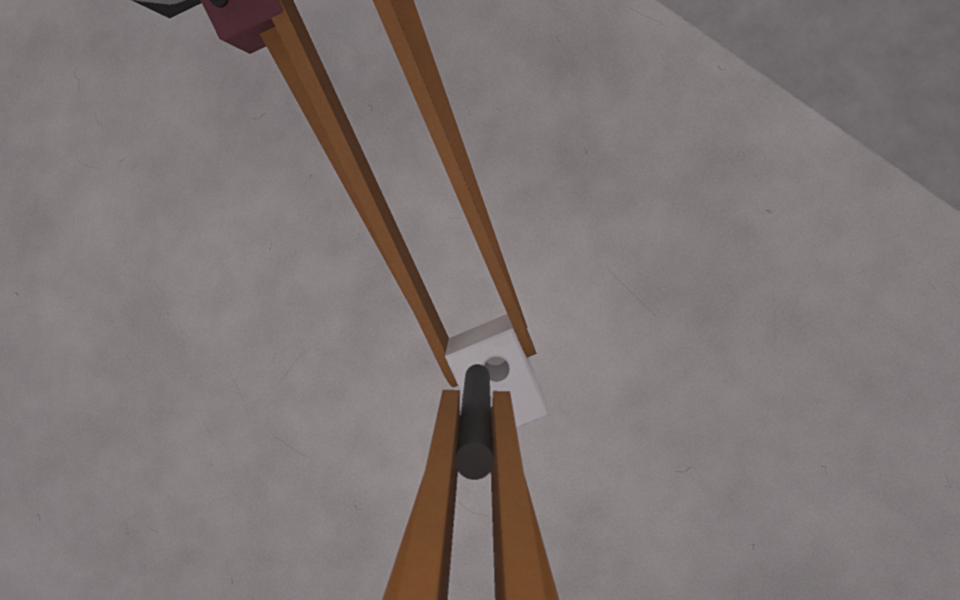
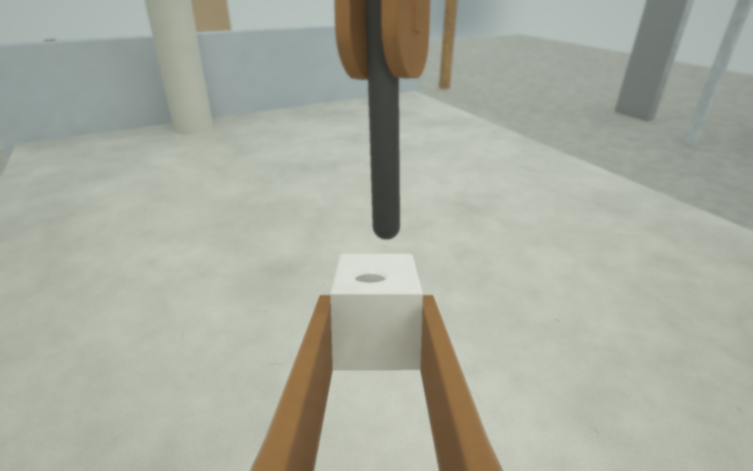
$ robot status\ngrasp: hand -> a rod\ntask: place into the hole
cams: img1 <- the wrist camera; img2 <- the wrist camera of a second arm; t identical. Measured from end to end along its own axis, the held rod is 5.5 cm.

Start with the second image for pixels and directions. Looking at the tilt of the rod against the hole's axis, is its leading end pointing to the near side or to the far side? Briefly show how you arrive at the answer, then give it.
If it were straight, the rod would be seen about 74° from end-on
It's seen about 70° from end-on
Its rear end leans 74 - 70 = 4° to the near side, so its leading end points to the far side
Answer: far side

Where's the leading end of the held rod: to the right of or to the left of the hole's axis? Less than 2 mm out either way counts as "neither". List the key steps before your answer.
Leading end at (386, 238), hole at (370, 276)
Gap along the axis ≈ 10.4 mm
Pushed straight in, it lands at (386, 283)
Its miss has a component of 16.1 px right
Scale that way ≈ 4.31 px/mm
Offset = 16.1 / 4.31 = 3.7 mm
Answer: right

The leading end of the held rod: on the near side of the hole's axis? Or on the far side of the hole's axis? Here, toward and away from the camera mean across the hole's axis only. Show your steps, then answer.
The second image: leading end at (386, 238), hole at (370, 276)
The first image: leading end at (477, 373), hole at (496, 370)
Let g be the gap along the axis, d the offset away from the second image's camera, and s the offset to the right in the second image
s ≈ 3.7 mm
In the second image it looks 8.2 mm out along the axis: 0.94 g + 0.35 d - 0.01 s = 8.2
In the first image it looks 0.4 mm out along the axis: 0.32 g + 0.9 d + 0.29 s = 0.4
Solving: g = 10.4 mm, d = -4.5 mm
Answer: near side
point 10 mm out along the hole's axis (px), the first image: (497, 382)
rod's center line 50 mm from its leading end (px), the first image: (474, 449)
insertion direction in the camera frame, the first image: [0.00, -0.20, 0.98]
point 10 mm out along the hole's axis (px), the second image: (370, 235)
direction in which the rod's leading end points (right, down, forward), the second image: [0.03, 0.94, 0.33]
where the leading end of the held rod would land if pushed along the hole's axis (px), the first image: (477, 360)

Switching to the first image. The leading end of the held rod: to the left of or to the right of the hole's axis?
left

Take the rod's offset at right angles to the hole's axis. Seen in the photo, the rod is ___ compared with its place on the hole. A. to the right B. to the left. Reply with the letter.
B
